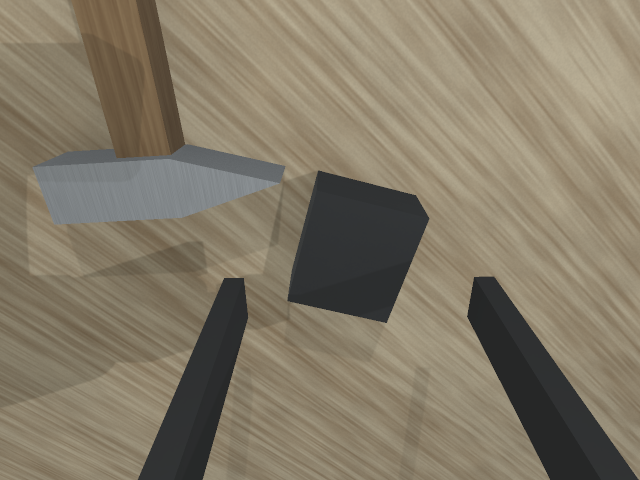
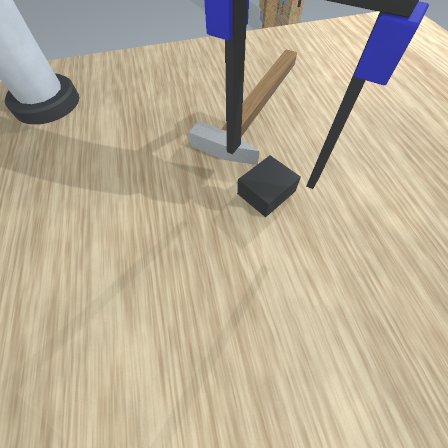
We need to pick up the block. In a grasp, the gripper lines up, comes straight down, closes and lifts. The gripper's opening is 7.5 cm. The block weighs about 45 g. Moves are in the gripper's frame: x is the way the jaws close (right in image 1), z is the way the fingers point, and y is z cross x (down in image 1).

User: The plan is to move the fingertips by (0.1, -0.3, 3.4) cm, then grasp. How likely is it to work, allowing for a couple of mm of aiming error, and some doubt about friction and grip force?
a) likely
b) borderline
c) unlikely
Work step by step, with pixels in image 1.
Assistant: Open fingertips: (263, 244) and (447, 242)
Their height above the table: 1.2 cm
Way in: clear.
The fingers overlap it by 1.3 cm from their tips.
Width at the pads: 4.7 cm
Once gripped, the pads press on it about 15° from head-on.
Weight: about 45 g
Center of mass: (352, 247), 0.2 cm horizontally from the middle of where it's gripped
The pads can hold that.
Answer: a
